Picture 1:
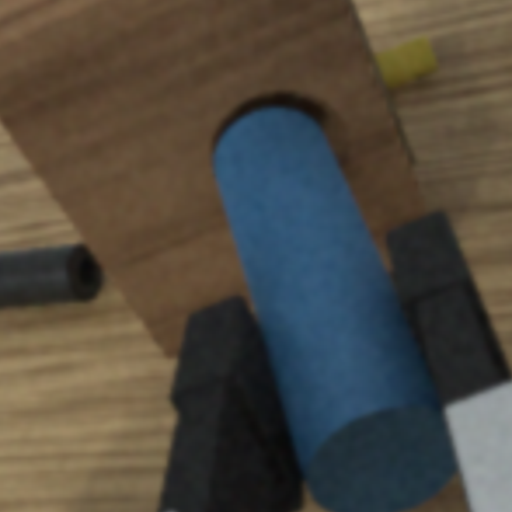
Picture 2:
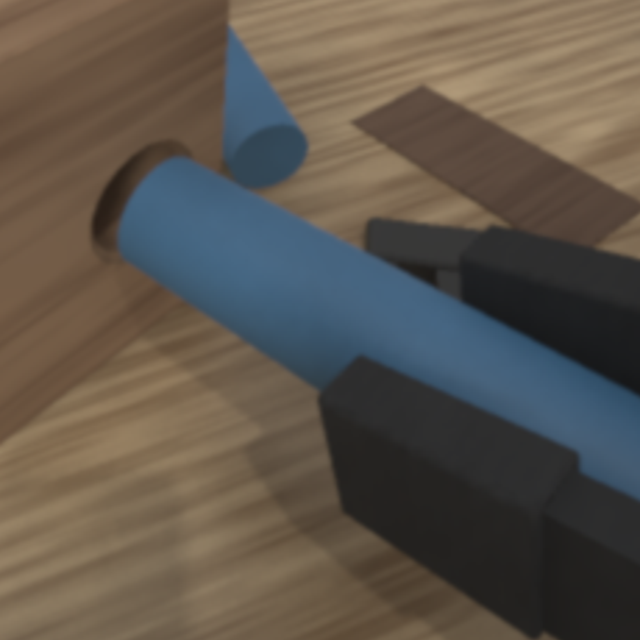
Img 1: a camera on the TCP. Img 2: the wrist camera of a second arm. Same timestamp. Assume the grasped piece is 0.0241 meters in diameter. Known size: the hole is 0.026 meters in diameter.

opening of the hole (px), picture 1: x=280, y=152
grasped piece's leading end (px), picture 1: x=271, y=160
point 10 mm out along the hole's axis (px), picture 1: x=286, y=179
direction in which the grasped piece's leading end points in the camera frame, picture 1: [-0.21, -0.62, 0.75]
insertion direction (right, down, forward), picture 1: [-0.14, -0.65, 0.75]
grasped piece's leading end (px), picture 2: x=159, y=211
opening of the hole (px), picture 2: x=145, y=204
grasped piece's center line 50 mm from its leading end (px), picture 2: x=391, y=351
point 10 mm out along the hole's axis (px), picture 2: x=178, y=228
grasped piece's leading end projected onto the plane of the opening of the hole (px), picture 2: x=138, y=196
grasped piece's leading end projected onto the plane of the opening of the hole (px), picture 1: x=267, y=144
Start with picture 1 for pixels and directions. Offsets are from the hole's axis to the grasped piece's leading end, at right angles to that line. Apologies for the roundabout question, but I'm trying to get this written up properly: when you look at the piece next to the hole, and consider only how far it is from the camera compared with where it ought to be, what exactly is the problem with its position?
It's too close to the camera
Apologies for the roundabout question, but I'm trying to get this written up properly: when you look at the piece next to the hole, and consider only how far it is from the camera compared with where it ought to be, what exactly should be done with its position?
Move it farther from the camera
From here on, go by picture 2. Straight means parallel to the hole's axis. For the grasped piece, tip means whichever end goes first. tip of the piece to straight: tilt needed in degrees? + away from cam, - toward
+3.0°
